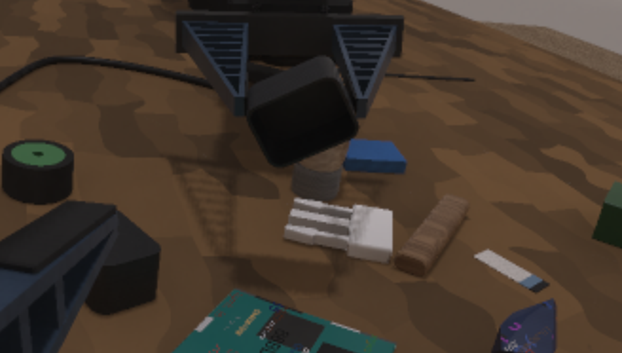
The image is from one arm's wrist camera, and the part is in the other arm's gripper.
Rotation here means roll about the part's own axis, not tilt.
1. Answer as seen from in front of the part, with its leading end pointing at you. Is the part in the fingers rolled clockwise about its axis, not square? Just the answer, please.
No
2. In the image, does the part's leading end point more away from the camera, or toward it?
Toward
